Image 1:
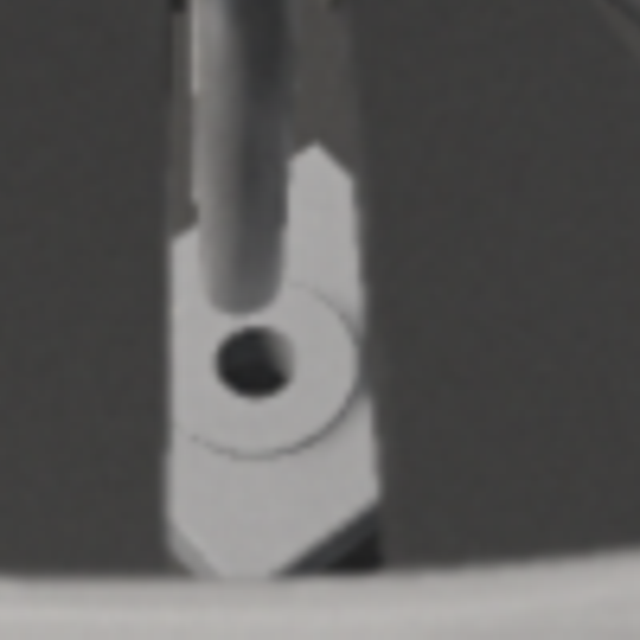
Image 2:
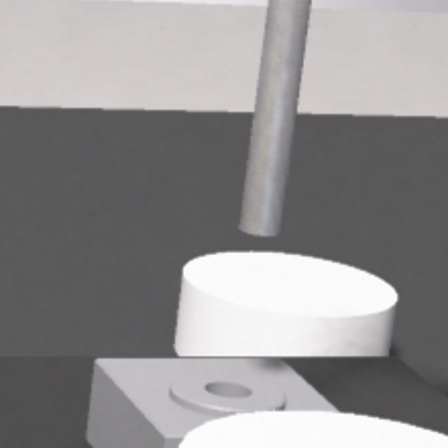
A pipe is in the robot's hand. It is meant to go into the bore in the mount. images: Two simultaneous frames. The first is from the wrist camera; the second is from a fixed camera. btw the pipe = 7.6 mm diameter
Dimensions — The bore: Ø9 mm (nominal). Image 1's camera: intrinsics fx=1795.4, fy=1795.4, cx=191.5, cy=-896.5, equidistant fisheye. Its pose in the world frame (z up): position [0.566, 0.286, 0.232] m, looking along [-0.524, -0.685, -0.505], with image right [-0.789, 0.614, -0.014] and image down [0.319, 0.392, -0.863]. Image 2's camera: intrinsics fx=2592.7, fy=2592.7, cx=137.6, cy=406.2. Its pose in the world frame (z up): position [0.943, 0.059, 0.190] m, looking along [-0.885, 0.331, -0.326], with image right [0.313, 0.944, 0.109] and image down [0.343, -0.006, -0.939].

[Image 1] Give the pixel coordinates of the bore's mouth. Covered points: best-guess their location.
(256, 362)
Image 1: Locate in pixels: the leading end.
(240, 279)
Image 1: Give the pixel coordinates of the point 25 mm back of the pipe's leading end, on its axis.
(243, 169)
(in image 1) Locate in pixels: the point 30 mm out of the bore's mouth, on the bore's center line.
(260, 261)
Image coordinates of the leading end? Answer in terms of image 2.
(260, 230)
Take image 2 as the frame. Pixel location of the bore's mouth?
(228, 389)
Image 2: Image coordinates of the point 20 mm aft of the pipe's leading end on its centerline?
(274, 122)
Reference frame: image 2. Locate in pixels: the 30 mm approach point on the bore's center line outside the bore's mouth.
(248, 234)
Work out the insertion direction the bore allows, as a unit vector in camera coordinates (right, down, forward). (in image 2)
[-0.11, 0.94, 0.33]
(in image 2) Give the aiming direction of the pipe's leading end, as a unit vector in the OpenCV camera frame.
[-0.11, 0.94, 0.33]
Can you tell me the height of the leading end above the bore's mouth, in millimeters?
32
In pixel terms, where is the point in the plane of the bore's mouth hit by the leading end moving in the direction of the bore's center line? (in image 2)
(238, 395)
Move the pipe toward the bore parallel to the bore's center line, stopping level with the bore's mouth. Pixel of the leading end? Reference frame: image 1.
(238, 384)
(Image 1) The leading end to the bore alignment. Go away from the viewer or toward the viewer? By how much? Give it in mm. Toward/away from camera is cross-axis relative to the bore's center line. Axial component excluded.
3 mm away
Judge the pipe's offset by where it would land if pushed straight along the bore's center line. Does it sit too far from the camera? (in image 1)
No.
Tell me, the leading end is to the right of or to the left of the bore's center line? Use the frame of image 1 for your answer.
Left
